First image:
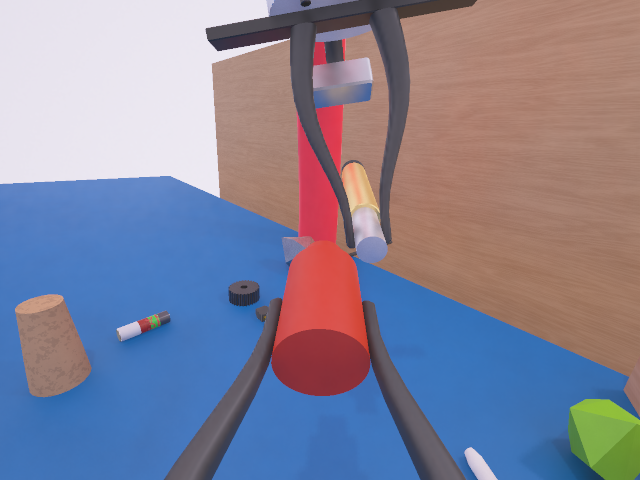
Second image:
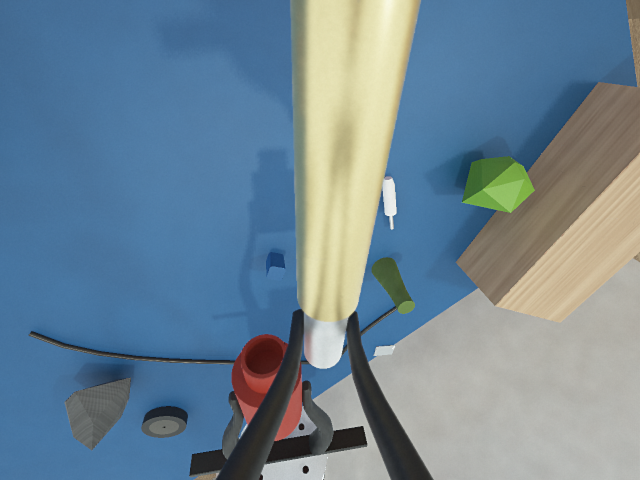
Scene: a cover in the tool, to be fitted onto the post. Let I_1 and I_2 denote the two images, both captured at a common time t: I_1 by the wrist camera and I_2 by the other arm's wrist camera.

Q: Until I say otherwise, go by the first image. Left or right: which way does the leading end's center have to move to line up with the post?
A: right
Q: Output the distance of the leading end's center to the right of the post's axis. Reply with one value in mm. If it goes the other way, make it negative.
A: -25
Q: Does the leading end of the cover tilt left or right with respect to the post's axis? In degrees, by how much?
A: 0°
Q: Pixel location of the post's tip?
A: x=371, y=250
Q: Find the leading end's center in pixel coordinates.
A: x=323, y=257
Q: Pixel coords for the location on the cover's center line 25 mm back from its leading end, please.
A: x=322, y=287
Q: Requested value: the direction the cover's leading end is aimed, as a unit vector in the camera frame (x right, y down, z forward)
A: [0.02, -0.48, 0.87]
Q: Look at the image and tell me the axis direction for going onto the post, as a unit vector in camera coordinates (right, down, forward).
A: [0.02, -0.48, 0.87]
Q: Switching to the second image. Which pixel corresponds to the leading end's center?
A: x=264, y=355
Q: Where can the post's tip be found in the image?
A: x=322, y=349
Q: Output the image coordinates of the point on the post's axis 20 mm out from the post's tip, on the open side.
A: x=321, y=370
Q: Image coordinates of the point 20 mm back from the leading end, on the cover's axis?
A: x=267, y=375
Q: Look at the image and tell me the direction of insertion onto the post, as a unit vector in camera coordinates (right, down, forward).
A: [0.04, -0.73, -0.68]
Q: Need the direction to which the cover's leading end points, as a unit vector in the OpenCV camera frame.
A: [0.04, -0.73, -0.68]
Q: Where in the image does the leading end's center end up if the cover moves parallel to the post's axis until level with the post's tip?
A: x=263, y=351
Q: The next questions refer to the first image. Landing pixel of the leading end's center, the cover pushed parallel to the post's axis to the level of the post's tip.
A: x=323, y=253
